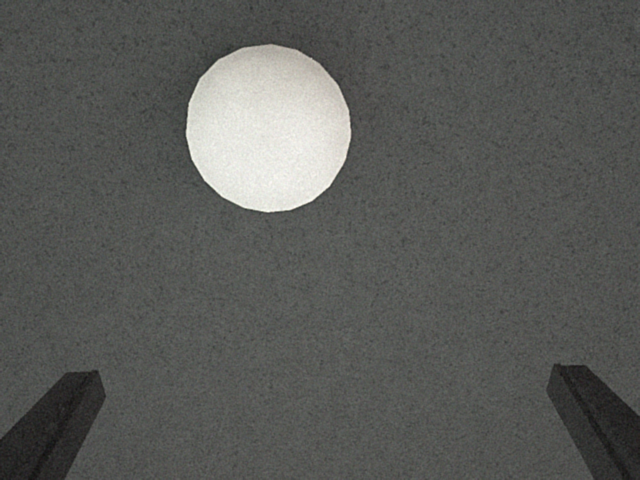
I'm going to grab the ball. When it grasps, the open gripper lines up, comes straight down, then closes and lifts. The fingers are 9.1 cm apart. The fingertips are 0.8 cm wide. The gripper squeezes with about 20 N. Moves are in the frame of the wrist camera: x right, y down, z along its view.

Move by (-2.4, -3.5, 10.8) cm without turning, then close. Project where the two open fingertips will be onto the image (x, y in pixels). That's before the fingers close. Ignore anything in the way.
(157, 226) and (372, 223)

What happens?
The fingers miss it, and close on air.
